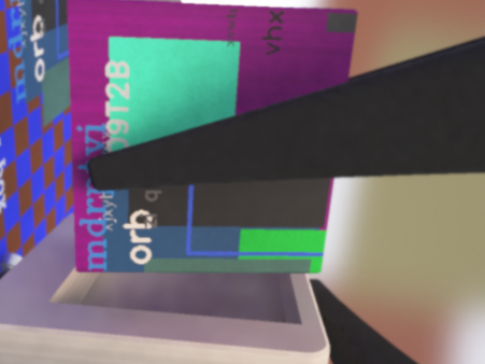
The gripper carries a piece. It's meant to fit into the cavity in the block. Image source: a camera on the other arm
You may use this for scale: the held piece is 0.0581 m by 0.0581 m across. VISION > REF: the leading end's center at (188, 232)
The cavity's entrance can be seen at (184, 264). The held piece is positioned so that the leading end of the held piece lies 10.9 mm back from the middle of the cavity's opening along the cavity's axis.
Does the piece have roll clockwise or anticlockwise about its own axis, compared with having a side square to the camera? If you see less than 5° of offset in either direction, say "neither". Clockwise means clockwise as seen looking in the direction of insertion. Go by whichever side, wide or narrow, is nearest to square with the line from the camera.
Anticlockwise
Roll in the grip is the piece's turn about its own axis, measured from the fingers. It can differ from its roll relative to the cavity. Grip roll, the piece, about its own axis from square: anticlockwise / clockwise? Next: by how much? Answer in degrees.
26° anticlockwise
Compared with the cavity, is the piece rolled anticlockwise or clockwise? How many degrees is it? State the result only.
11° anticlockwise
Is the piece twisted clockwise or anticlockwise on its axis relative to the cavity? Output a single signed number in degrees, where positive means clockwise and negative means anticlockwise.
-11
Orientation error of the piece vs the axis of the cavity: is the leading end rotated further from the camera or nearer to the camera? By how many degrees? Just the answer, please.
0°
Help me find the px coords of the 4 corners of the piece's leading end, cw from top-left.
(96, 204), (262, 206), (317, 273), (78, 272)
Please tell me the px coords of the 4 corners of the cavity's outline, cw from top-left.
(108, 224), (281, 237), (302, 324), (48, 302)
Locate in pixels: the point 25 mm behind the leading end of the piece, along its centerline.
(192, 146)
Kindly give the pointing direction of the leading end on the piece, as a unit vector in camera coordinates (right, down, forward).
[-0.03, 0.94, 0.33]
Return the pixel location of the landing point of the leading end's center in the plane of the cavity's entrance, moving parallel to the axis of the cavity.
(186, 267)
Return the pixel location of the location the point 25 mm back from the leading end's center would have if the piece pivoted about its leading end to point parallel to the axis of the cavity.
(192, 146)
